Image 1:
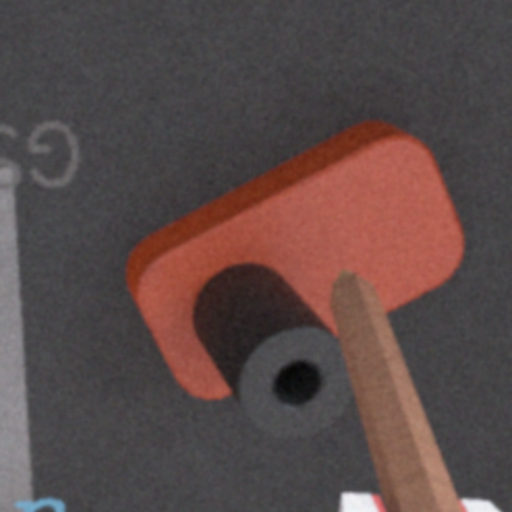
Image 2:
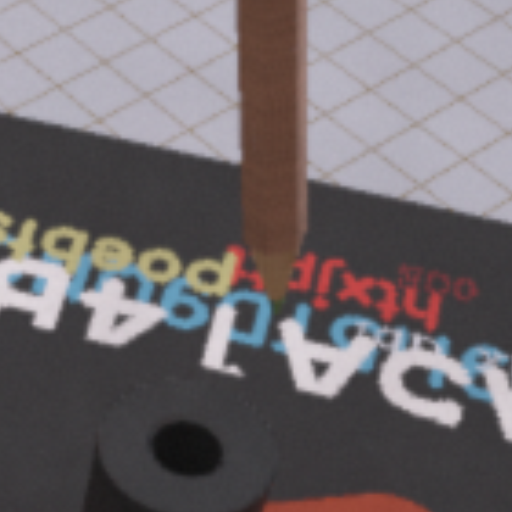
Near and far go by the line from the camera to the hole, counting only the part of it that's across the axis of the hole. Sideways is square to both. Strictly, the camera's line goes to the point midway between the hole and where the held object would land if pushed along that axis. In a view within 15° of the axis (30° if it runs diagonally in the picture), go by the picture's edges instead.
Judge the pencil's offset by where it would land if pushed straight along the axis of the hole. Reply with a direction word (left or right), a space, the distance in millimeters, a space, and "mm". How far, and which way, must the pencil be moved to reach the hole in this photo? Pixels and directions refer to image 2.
left 6.5 mm
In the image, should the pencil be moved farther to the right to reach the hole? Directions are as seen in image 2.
No
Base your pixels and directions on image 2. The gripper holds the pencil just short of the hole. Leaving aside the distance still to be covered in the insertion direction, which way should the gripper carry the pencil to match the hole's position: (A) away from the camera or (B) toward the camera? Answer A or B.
B
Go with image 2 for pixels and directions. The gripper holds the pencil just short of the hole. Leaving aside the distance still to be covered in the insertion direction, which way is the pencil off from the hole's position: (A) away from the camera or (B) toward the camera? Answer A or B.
A
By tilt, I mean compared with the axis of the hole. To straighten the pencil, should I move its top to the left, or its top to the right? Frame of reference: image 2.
Top to the right
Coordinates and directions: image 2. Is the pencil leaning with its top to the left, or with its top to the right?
Top to the left
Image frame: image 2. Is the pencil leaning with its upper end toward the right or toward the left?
Its upper end is leaning toward the left.
